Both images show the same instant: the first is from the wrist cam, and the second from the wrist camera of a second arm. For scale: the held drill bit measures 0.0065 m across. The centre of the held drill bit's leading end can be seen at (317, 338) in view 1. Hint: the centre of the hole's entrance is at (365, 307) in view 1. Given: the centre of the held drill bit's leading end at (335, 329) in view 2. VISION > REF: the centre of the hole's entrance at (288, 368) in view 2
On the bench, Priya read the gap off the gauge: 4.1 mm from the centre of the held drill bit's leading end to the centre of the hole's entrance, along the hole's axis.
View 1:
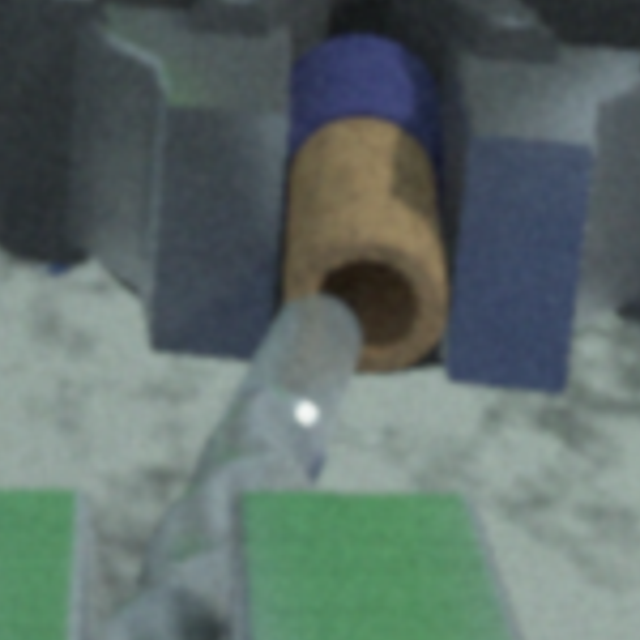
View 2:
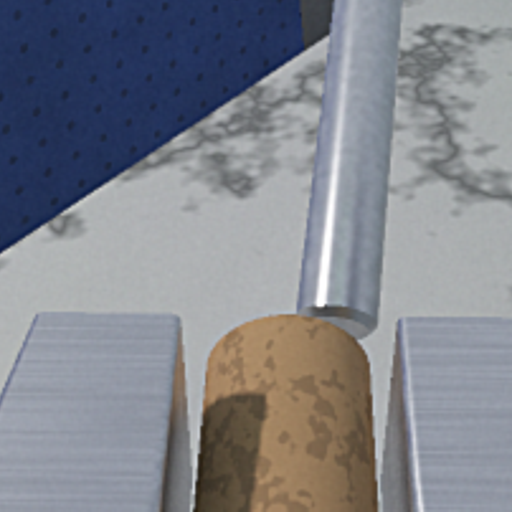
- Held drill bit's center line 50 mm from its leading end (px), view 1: (231, 533)
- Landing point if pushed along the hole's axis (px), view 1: (317, 308)

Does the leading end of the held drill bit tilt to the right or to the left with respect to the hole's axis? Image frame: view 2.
Left
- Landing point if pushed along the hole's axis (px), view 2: (337, 373)
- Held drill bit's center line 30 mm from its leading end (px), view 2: (367, 13)
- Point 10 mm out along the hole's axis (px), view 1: (368, 384)
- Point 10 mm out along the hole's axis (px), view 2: (290, 266)

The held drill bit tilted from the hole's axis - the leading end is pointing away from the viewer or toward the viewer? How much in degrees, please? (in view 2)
Away, 21.4°

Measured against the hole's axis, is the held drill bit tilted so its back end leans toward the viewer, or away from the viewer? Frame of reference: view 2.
Toward

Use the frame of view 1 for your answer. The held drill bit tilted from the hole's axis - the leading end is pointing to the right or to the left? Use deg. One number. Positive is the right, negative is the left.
4.2
